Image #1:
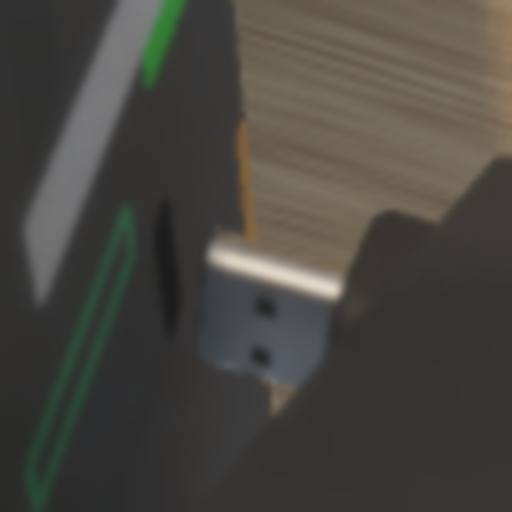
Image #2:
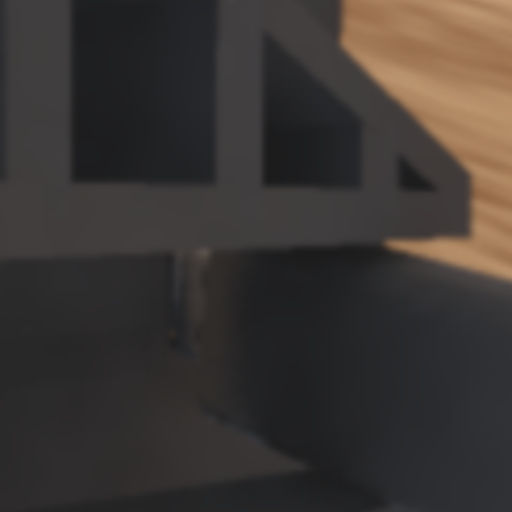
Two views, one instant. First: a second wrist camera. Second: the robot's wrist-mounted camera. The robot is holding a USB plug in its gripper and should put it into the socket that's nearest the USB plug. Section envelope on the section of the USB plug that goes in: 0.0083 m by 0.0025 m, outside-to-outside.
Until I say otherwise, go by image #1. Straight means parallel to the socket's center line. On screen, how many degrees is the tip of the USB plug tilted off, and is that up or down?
10°, up
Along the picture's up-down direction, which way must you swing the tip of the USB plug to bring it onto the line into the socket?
Downward
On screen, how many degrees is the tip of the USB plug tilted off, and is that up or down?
10°, up
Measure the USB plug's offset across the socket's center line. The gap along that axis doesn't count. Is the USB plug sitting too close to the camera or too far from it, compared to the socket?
Too close
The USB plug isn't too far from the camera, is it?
No, it isn't.
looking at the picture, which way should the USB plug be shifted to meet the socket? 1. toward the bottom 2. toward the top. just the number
2
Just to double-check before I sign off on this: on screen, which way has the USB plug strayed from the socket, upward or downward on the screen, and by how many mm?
Downward, 1 mm
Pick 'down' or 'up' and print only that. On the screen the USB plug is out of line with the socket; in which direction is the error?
down
